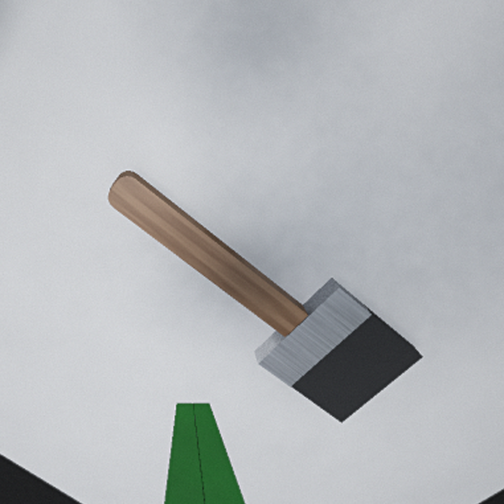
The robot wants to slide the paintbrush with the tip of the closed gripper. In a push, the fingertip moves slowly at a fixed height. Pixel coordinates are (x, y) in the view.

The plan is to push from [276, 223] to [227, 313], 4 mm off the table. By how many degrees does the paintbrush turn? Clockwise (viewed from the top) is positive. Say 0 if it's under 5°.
-25
